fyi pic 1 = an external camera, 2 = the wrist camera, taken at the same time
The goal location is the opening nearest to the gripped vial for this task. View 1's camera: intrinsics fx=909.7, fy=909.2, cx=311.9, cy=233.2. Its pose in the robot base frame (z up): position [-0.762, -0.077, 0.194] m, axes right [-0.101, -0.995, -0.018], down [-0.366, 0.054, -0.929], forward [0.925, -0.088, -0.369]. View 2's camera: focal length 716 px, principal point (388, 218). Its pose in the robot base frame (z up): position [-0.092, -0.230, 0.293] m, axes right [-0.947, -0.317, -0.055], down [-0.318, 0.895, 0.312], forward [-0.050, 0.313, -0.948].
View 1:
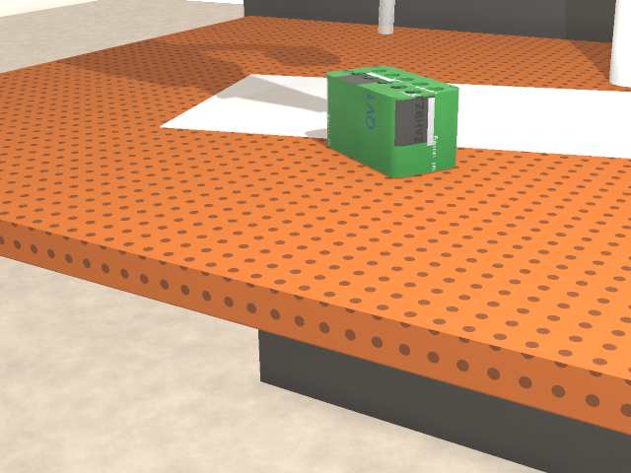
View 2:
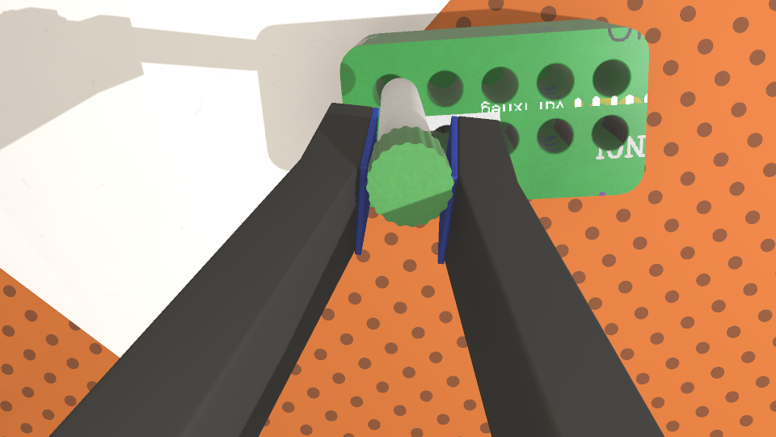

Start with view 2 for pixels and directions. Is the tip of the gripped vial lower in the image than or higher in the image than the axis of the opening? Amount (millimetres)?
Higher, 3 mm
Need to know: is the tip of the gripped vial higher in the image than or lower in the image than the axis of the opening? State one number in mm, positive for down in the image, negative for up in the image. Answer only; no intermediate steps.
-3
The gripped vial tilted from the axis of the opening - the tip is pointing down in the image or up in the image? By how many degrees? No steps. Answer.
Down, 1°
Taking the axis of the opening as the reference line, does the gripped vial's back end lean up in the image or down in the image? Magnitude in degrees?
Up, 1°
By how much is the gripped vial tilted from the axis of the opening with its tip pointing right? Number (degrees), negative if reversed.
-3
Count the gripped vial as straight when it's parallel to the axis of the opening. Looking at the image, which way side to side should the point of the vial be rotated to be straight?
Right
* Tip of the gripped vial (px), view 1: (385, 33)
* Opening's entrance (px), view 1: (378, 70)
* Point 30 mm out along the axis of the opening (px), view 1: (379, 30)
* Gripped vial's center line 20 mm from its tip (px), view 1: (386, 5)
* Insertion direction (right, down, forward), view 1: [0.02, 0.93, 0.37]
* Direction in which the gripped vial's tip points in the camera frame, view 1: [-0.02, 0.91, 0.41]
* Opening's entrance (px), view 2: (390, 92)
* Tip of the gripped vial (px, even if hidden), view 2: (399, 96)
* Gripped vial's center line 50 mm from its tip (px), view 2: (403, 126)
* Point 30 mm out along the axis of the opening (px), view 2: (384, 107)
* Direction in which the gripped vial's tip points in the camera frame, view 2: [0.00, -0.30, 0.95]
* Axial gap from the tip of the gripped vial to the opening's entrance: 28 mm
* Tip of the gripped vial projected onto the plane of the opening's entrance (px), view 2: (403, 83)
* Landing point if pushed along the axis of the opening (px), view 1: (385, 71)
